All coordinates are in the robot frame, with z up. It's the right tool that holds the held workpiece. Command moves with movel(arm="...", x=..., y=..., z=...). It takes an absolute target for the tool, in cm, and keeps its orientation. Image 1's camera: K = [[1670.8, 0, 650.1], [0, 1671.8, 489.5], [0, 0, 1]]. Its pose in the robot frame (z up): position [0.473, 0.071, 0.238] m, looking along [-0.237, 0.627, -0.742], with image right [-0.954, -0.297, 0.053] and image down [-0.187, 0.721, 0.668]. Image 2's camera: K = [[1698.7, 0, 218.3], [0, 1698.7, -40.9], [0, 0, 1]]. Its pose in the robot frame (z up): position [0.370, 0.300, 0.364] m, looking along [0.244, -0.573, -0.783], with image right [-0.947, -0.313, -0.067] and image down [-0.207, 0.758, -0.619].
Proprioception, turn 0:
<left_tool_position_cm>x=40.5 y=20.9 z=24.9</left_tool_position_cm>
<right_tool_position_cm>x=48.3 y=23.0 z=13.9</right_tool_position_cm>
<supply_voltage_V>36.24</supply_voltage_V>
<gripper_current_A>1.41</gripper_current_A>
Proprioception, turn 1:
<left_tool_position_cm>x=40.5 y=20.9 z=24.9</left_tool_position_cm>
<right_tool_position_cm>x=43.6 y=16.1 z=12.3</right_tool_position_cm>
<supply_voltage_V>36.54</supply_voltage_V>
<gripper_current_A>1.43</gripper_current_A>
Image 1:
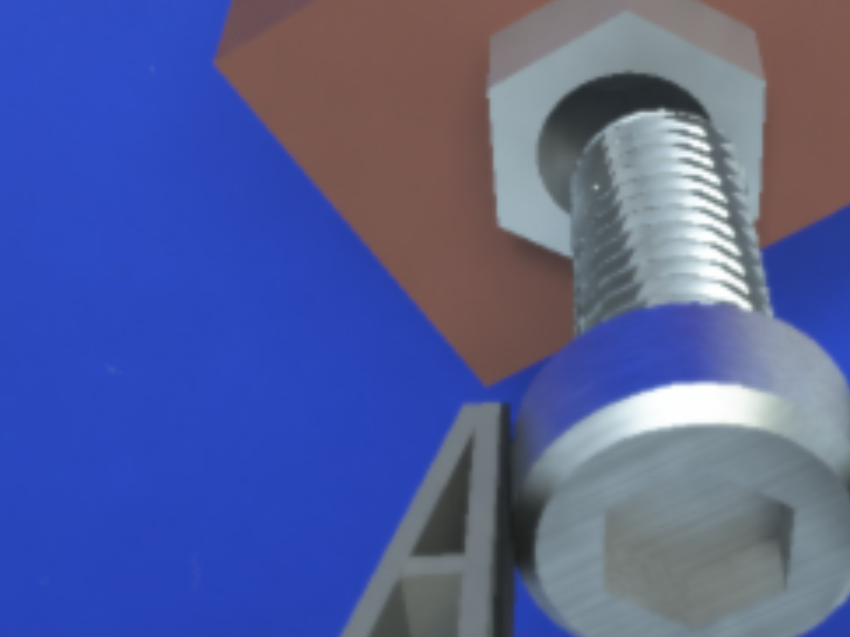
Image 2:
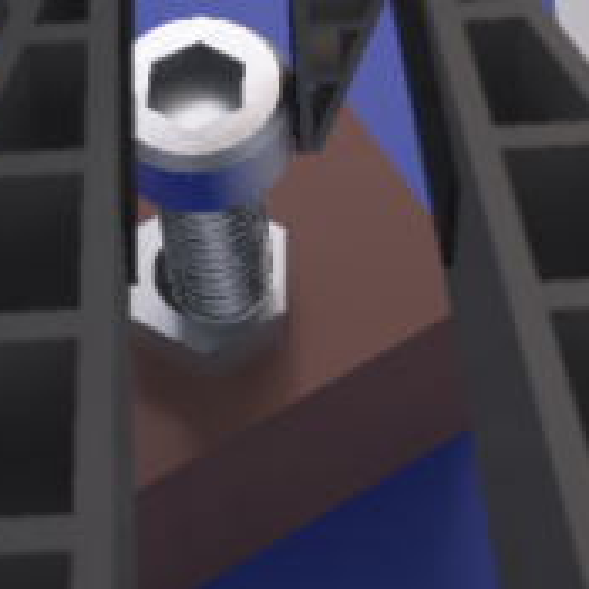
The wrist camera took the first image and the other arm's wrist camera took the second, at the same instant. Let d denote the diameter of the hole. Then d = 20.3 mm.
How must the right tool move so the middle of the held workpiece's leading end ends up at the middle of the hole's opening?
movel(arm="right", x=44.0, y=15.9, z=12.1)
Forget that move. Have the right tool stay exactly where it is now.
movel(arm="right", x=43.6, y=16.1, z=12.3)
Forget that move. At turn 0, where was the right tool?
x=48.3 y=23.0 z=13.9
